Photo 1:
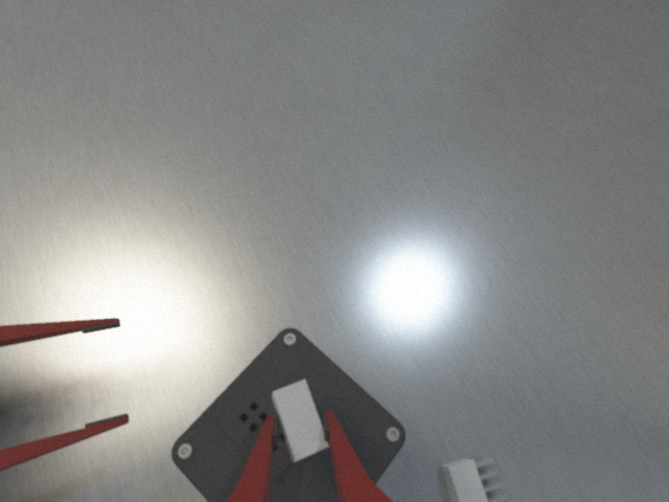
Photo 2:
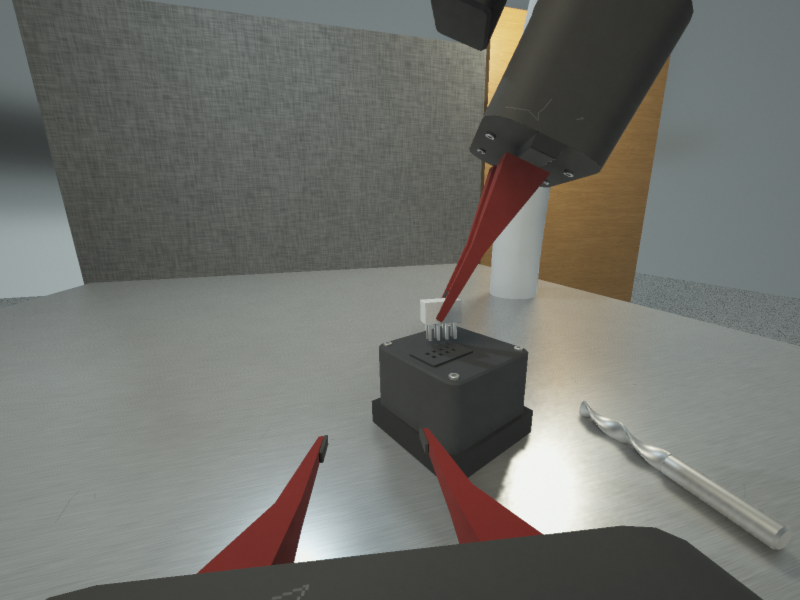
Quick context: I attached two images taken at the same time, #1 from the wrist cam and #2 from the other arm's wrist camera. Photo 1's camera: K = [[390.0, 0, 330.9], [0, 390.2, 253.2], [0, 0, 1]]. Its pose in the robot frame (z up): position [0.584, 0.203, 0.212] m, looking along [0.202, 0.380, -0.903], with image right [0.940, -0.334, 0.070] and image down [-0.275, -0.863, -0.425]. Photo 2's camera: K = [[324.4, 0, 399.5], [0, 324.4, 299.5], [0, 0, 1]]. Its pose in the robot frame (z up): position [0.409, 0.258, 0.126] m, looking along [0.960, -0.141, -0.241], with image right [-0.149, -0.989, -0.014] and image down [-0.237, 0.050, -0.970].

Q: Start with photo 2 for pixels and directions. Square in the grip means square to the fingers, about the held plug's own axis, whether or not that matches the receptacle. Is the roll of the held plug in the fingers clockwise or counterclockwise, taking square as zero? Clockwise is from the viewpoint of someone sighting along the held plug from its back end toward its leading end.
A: Counterclockwise
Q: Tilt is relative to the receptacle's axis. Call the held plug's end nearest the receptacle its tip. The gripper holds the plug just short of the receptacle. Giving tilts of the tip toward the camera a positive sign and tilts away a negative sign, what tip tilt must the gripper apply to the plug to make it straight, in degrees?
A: -5°
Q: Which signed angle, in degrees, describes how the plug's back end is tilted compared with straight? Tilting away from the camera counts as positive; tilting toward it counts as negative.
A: +5°
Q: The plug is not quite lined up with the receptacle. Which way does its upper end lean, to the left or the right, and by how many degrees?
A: To the left, 2°
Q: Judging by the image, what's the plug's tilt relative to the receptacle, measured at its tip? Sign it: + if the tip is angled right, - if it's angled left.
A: 2°
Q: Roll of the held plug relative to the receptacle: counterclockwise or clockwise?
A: Clockwise
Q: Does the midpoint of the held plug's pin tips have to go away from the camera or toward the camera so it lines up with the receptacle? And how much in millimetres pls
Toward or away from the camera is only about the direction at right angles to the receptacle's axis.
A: Toward, 12 mm
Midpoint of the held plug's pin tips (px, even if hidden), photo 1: x=295, y=424
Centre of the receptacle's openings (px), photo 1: x=263, y=427
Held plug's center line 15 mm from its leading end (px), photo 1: x=298, y=420
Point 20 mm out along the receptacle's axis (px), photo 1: x=258, y=425
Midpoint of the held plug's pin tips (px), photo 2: x=441, y=338
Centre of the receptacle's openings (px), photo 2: x=441, y=351
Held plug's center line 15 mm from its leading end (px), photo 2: x=440, y=313
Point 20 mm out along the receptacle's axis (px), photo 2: x=441, y=317
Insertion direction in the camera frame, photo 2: [0.01, 0.97, 0.24]
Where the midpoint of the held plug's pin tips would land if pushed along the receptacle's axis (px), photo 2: x=441, y=343
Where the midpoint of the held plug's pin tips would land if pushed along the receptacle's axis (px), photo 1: x=295, y=424
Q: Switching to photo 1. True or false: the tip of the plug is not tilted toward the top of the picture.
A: True
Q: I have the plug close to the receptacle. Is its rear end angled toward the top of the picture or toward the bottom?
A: Top
